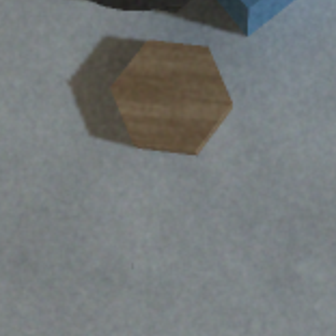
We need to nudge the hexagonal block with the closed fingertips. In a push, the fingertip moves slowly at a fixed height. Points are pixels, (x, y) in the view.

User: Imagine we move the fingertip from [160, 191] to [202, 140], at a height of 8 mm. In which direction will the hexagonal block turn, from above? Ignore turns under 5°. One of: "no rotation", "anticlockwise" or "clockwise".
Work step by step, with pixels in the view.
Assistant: In the view, it goes mostly up.
The center of mass is at [172, 98].
The push's line passes right of the center of mass.
Pushing up, right of the center of mass, turns it counterclockwise.
Answer: anticlockwise
